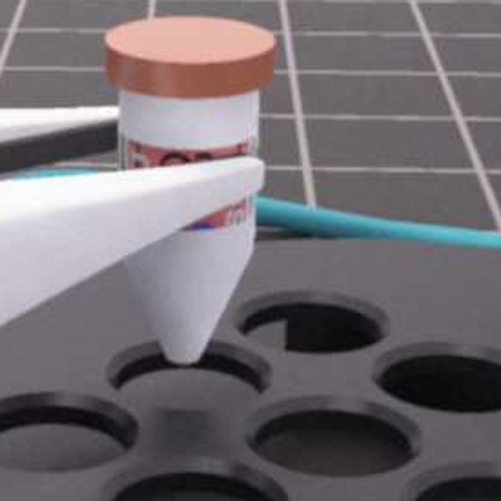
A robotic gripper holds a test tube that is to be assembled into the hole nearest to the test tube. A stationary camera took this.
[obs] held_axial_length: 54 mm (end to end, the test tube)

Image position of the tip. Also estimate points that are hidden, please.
(182, 356)
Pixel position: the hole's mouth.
(189, 372)
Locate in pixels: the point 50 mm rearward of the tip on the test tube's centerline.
(189, 65)
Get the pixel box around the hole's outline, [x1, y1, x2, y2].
[115, 342, 262, 405]
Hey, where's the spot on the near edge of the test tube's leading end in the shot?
(182, 363)
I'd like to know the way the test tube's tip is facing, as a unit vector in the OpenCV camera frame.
[0.00, 0.92, 0.40]
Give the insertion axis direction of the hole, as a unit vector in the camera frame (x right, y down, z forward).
[0.01, 0.92, 0.39]
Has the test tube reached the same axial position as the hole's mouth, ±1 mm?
No
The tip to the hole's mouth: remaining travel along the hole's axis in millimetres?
2.9 mm
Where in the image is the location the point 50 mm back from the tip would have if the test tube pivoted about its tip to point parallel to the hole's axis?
(188, 65)
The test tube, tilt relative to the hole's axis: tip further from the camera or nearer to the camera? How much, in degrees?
0 degrees
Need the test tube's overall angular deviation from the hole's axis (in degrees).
0 degrees
